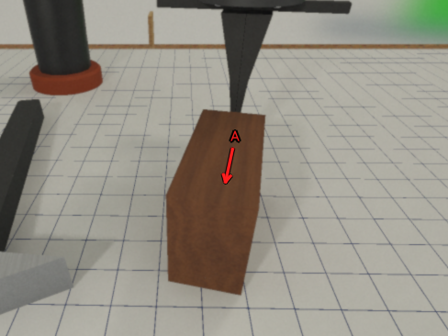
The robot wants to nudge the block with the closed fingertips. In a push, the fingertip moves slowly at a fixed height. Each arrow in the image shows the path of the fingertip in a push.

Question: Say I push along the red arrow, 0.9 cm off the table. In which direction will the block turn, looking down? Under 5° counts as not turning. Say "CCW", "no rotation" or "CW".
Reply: no rotation
